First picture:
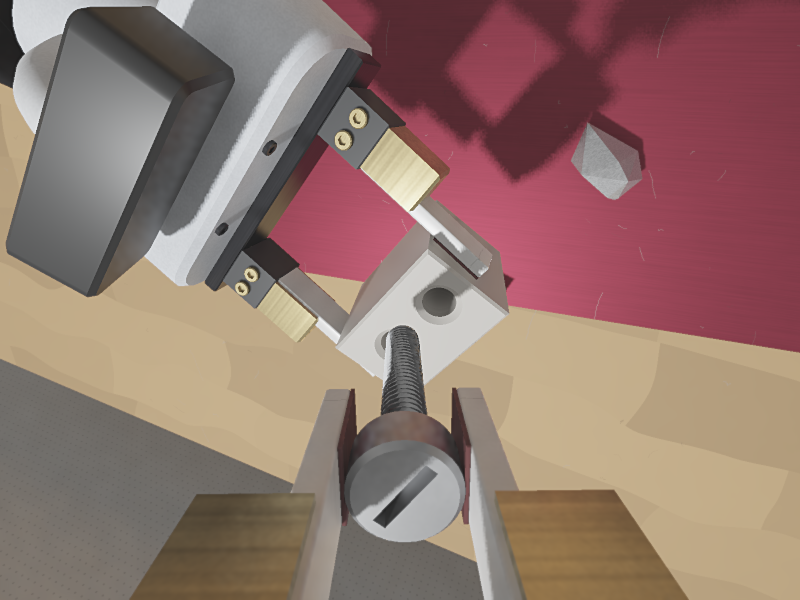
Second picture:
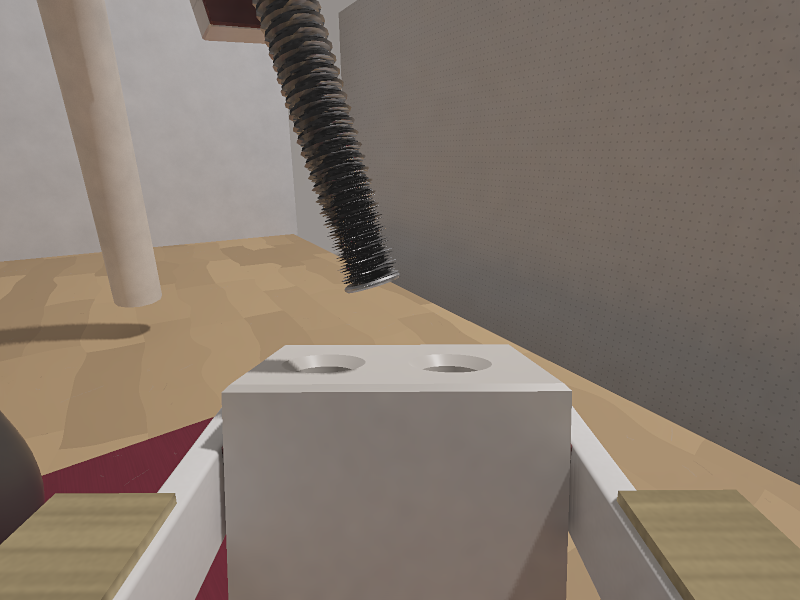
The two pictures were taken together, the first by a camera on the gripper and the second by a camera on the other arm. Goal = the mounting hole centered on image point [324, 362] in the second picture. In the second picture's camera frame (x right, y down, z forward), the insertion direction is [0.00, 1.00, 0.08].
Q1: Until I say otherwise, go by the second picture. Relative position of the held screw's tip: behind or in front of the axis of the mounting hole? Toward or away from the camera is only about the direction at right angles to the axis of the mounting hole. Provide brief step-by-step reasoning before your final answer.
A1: The second picture: leading end at (373, 285), mounting hole at (324, 362)
The first picture: leading end at (402, 339), mounting hole at (438, 305)
Let g be the gap along the axis, d the offset away from the second picture's camera, and s the offset to the right in the second picture
s ≈ 8.6 mm
In the second picture it looks 12.6 mm out along the axis: 0.98 g + 0.22 d - 0.01 s = 12.6
In the first picture it looks -9.8 mm across the axis (right is positive): 0.87 d - 0.49 s = -9.8
Solving: g = 14.4 mm, d = -6.4 mm
Answer: in front
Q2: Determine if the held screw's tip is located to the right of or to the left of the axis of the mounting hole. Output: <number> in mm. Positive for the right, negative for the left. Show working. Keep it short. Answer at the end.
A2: Leading end at (373, 285), mounting hole at (324, 362)
Gap along the axis ≈ 14.4 mm
Pushed straight in, it lands at (373, 369)
Its miss has a component of 49.4 px to the right
Scale that way ≈ 5.72 px/mm
Offset = 49.4 / 5.72 = 8.6 mm
Answer: 8.6
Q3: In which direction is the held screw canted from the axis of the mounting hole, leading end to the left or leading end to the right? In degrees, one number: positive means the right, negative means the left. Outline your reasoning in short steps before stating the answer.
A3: Leading end at (373, 285)
30 mm back along its center line: (317, 103)
If it were straight, that would be at (371, 100)
The difference has a component of 54.6 px to the left
At about 6.31 px/mm, that's 54.6 / 6.31 = 8.7 mm
Its tail end leans asin(8.7 / 30) = 17° that way, so its leading end points to the right
Answer: 17
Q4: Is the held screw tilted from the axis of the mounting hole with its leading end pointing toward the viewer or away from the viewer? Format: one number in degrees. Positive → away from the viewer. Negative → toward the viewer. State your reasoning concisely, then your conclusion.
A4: If it were straight, the held screw would be seen about 88° from end-on
It's seen about 85° from end-on
Its tail end leans 88 - 85 = 3° toward the viewer, so its leading end points away from the viewer
Answer: 3
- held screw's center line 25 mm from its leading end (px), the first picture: (403, 376)
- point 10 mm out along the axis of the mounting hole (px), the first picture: (437, 322)
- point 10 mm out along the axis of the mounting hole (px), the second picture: (323, 308)
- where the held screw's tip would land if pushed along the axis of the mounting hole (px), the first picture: (408, 313)
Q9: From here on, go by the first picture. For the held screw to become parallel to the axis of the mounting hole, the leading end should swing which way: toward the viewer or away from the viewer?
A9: toward
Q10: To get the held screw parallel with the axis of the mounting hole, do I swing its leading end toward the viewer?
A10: yes
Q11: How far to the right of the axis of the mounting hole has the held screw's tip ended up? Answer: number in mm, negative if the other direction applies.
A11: -9.5
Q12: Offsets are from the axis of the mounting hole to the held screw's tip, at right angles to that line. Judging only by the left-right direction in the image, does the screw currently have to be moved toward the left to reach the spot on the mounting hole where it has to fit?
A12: No
